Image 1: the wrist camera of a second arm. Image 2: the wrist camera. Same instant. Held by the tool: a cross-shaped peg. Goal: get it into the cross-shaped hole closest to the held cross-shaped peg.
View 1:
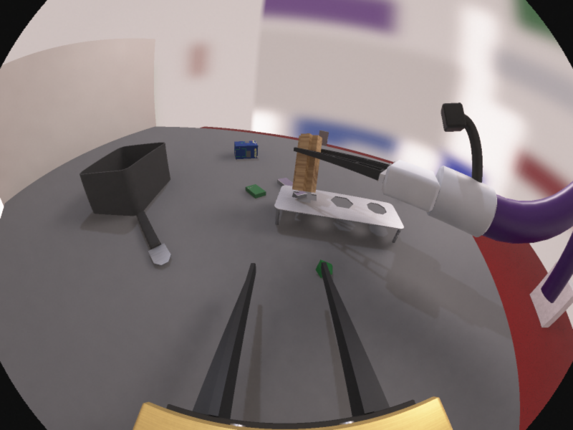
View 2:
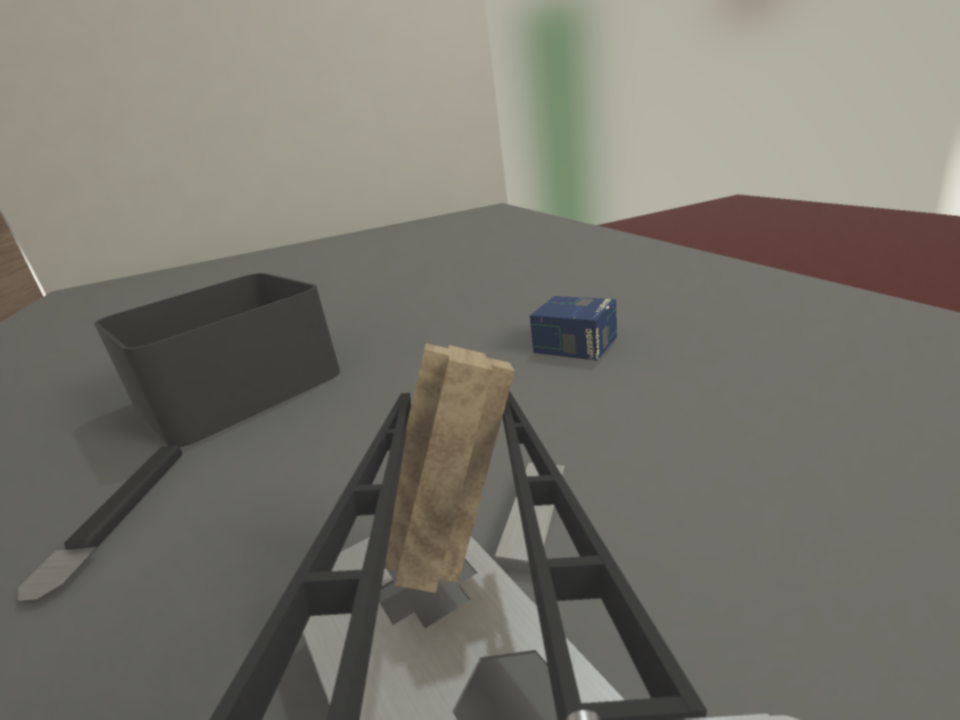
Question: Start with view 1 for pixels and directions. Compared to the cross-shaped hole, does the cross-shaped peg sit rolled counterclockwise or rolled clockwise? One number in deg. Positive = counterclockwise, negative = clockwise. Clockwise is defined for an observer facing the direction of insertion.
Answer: -30

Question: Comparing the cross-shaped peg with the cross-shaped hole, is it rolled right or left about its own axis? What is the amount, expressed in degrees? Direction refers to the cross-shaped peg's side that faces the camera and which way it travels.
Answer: left, 30°

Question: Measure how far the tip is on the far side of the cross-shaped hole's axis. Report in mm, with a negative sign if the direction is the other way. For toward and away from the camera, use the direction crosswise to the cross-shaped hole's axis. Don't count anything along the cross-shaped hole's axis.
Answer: -0.4

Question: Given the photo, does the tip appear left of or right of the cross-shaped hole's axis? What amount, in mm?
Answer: left, 2.4 mm

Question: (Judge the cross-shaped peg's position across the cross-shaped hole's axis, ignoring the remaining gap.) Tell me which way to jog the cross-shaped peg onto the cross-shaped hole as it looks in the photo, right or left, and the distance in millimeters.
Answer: Right, 2.4 millimeters

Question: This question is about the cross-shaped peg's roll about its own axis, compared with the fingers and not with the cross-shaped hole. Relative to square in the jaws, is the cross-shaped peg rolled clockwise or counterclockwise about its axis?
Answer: counterclockwise

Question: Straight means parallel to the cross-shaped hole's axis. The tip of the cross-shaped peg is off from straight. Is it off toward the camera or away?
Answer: toward

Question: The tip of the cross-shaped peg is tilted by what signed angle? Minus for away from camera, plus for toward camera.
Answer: +27°

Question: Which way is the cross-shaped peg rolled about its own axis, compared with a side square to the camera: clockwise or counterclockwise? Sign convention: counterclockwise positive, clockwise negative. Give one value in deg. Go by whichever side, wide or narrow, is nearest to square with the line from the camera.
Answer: -30
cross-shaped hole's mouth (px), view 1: [304, 195]
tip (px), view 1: [303, 191]
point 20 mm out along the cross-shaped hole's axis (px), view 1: [306, 183]
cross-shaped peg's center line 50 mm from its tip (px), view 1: [308, 156]
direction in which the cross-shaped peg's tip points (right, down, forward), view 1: [-0.13, 0.98, 0.14]
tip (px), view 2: [417, 563]
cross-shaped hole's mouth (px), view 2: [425, 582]
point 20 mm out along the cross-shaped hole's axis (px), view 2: [415, 541]
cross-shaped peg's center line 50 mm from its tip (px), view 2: [449, 435]
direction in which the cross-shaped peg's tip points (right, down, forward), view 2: [-0.24, 0.96, 0.16]
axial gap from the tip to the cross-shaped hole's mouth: 7.6 mm
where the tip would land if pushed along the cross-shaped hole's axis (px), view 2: [421, 578]
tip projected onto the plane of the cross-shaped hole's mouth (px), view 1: [302, 195]

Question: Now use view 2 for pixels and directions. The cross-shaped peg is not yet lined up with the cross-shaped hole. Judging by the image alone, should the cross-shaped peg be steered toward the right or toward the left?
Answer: Toward the right

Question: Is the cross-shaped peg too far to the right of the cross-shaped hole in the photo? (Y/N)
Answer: N
